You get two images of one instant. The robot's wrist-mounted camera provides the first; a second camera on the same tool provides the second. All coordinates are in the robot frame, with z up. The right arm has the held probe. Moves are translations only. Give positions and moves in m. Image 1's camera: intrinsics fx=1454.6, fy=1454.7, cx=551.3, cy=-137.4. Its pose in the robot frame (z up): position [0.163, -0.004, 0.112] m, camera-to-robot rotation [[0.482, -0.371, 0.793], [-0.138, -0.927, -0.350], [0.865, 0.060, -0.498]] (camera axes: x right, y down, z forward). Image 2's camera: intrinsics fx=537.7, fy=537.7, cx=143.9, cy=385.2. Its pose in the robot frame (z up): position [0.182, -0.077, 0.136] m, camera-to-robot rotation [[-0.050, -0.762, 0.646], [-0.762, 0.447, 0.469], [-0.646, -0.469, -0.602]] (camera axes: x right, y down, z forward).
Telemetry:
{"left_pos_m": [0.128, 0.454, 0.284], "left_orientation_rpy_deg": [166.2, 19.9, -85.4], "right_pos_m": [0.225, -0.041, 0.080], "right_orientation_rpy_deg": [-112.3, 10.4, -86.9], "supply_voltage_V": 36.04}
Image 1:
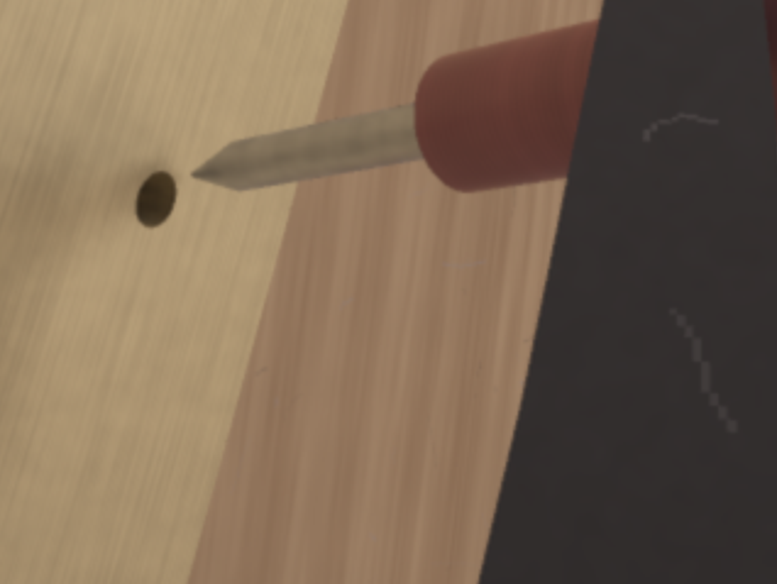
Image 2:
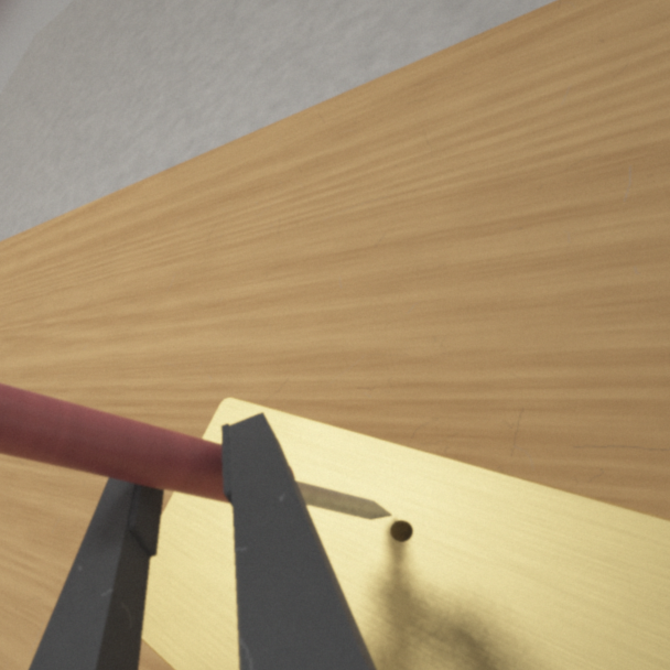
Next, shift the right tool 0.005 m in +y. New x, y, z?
[0.225, -0.036, 0.080]
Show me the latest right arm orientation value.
[-112.3, 10.4, -86.9]
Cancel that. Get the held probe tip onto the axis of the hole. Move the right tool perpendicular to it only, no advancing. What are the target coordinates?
[0.222, -0.041, 0.080]
